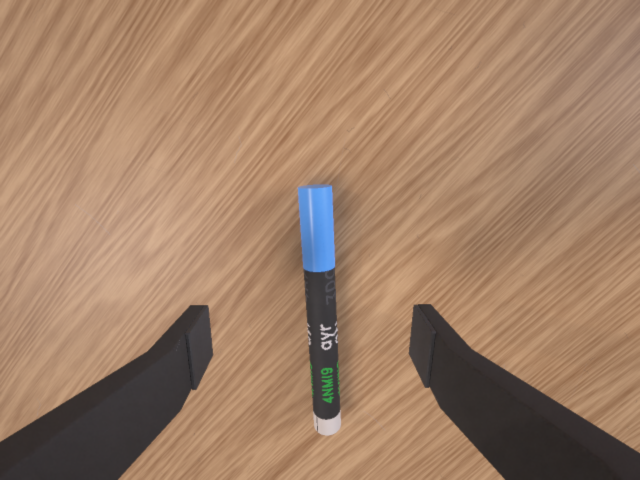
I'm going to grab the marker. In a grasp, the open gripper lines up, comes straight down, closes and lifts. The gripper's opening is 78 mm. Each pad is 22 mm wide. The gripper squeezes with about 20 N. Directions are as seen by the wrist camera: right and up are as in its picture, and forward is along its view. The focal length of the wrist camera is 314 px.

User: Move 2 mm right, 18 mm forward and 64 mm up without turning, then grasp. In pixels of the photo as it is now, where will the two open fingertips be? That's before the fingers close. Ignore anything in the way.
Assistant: [229, 175] and [403, 177]

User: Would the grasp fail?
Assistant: Yes.
